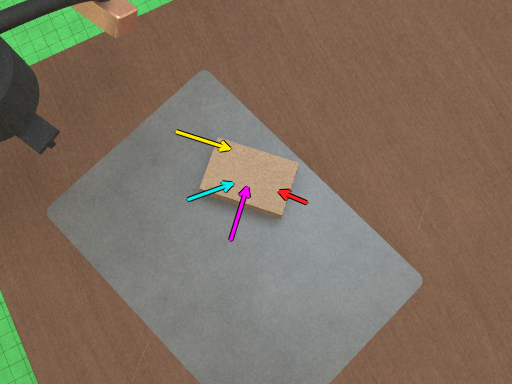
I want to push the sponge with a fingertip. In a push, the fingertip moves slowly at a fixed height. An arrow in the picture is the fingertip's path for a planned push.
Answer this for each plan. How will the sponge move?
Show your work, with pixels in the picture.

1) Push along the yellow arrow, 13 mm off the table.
Center of mass: (249, 178)
Path: (176, 131) to (228, 148)
Looking along the push, its line passes 25 mm left of the center of mass.
Pushing on the left turns it clockwise.
Answer: It slides, and turns clockwise by about 10° (seen from above).
